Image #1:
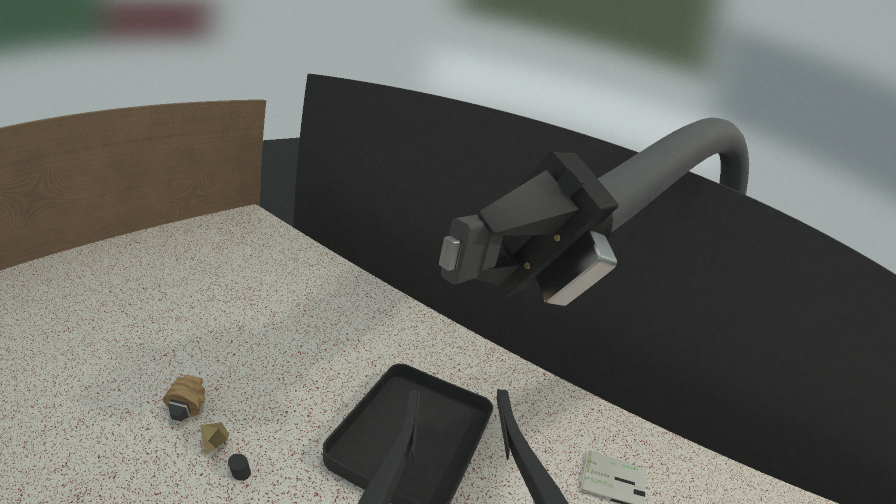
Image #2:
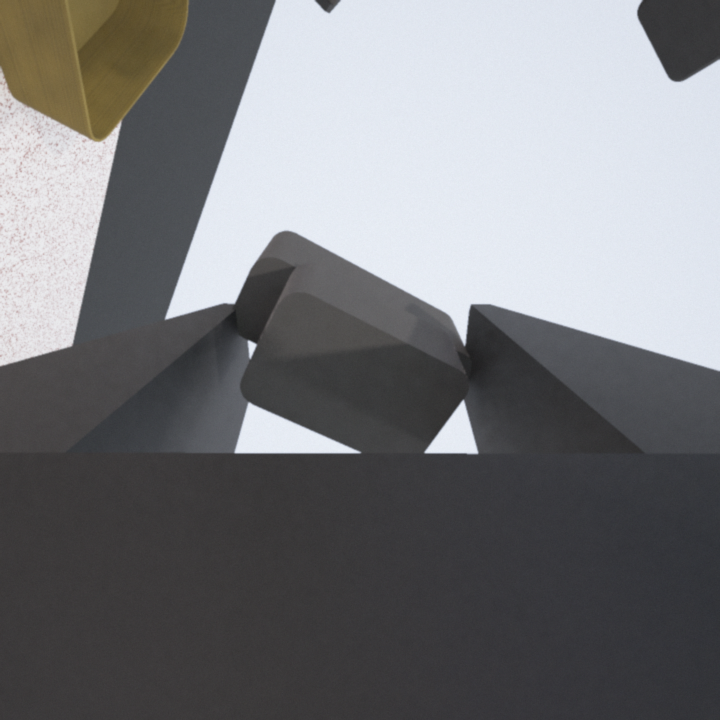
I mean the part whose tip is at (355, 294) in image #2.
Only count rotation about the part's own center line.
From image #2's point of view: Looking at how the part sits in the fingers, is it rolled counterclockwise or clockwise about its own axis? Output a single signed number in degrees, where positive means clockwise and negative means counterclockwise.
+28
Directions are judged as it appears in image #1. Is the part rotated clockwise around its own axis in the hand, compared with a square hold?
No
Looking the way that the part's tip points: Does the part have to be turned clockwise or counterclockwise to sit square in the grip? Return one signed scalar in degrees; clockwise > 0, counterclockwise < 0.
-28
